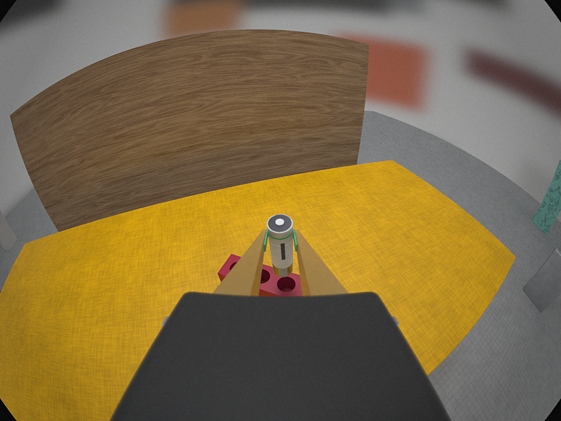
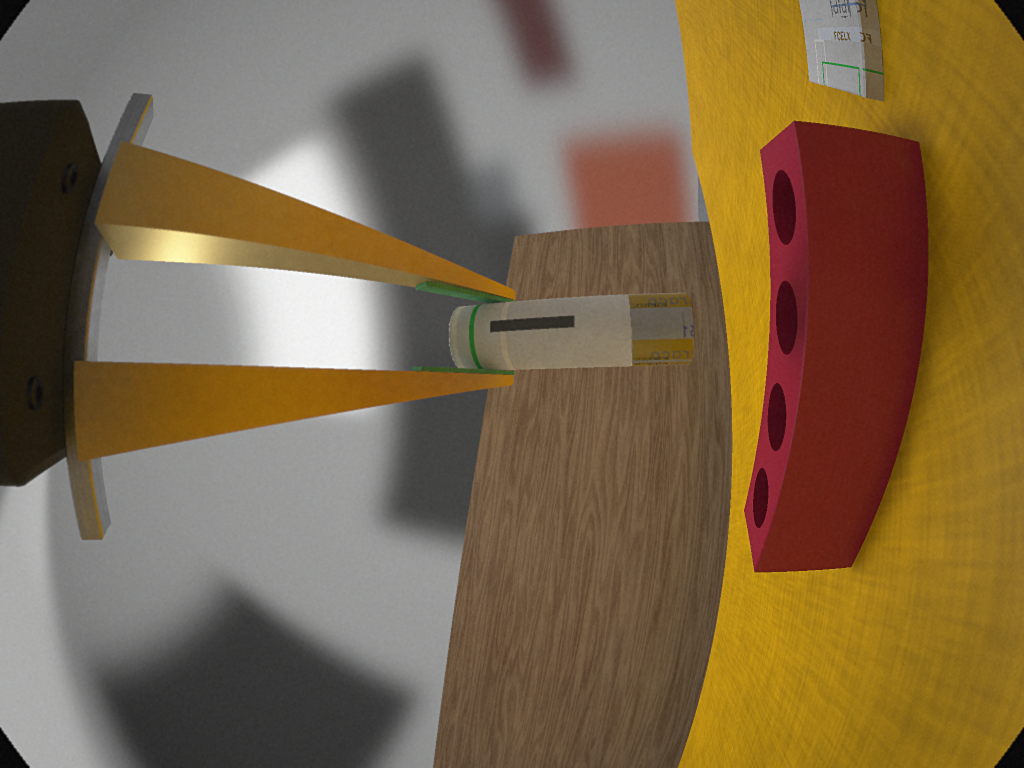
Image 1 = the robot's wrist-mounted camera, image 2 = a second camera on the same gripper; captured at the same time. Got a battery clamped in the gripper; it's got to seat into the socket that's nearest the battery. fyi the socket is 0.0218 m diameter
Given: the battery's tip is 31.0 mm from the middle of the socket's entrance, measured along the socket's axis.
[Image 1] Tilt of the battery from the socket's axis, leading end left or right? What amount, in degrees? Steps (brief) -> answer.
Leading end at (283, 268)
50 mm back along its center line: (280, 238)
If it were straight, that would be at (282, 234)
The difference has a component of 1.7 px left
At about 1.15 px/mm, that's 1.7 / 1.15 = 1.5 mm
Its tail end leans asin(1.5 / 50) = 2° that way, so its leading end points right
=> 2° right
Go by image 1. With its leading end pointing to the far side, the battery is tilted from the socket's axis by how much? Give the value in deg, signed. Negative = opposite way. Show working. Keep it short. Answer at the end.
If it were straight, the battery would be seen about 37° from end-on
It's seen about 31° from end-on
Its tail end leans 37 - 31 = 6° to the near side, so its leading end points to the far side
=> 6
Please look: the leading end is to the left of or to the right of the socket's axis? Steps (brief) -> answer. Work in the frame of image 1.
Leading end at (283, 268), socket at (286, 284)
Gap along the axis ≈ 31.0 mm
Pushed straight in, it lands at (283, 284)
Its miss has a component of 3.0 px left
Scale that way ≈ 0.86 px/mm
Offset = 3.0 / 0.86 = 3.5 mm
=> Left
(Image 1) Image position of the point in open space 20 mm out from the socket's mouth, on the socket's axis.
(286, 274)
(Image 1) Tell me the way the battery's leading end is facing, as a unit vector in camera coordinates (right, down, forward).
[0.05, 0.73, 0.68]
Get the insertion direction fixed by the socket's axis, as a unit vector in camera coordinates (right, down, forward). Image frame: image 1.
[0.02, 0.80, 0.60]
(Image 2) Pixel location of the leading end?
(688, 328)
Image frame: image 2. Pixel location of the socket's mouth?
(785, 317)
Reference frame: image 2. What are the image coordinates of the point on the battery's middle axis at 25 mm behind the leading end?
(604, 331)
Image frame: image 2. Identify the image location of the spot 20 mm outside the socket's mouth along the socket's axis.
(723, 316)
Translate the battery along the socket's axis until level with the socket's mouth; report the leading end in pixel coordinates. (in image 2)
(786, 329)
